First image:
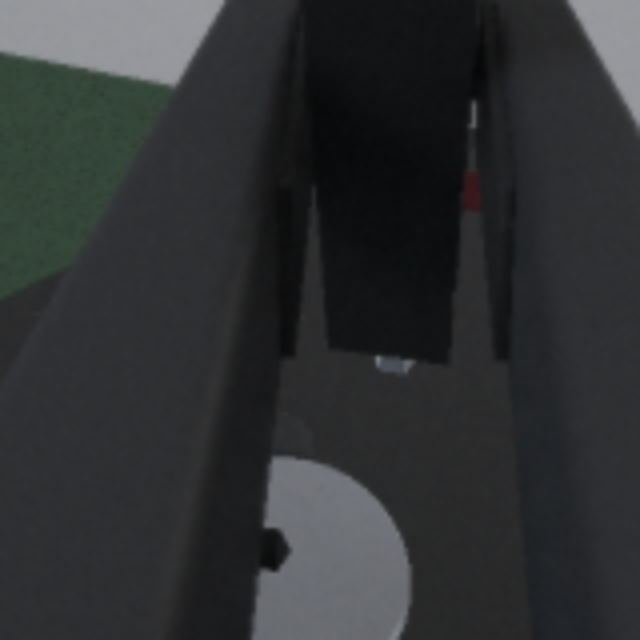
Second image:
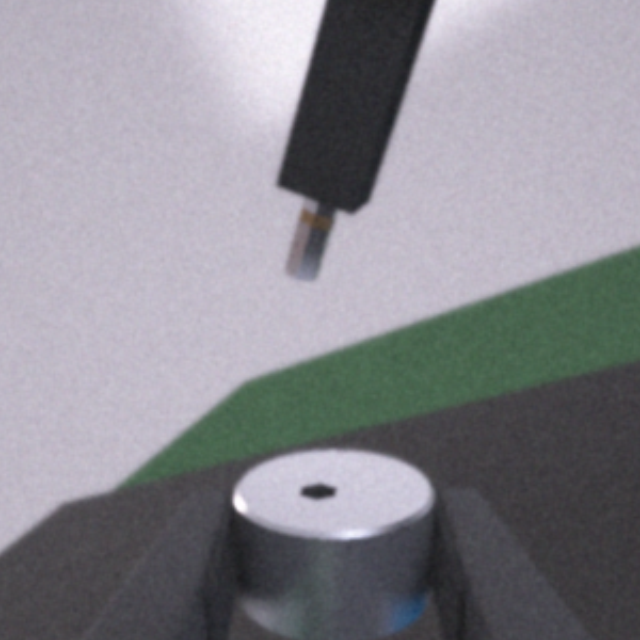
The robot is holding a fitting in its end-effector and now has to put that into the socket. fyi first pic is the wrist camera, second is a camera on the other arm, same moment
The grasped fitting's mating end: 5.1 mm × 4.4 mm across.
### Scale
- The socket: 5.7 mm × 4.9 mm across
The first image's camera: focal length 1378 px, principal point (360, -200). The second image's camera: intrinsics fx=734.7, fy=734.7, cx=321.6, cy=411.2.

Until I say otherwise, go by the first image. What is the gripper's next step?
Swing the fitting's tail end 5.2° right and 19.4° away from the camera, pivoting on its tip. Turn it 7.0° counterclockwise, as seen from its tail end. Shift the fitting 10.0 mm left and 4.7 mm towards the camera. Then slide it straight in.
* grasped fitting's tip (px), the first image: (394, 352)
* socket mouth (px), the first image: (266, 549)
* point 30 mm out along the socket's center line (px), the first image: (293, 358)
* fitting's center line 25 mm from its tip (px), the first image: (395, 238)
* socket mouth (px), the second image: (318, 491)
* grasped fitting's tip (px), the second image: (300, 275)
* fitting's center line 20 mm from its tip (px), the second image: (344, 130)
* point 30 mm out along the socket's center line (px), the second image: (316, 273)
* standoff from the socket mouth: 28.3 mm
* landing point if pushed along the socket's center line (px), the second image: (303, 461)
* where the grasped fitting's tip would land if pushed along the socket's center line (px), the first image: (361, 527)

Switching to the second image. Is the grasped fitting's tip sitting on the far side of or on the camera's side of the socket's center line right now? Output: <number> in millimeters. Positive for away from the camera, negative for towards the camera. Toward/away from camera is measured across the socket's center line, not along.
10.8
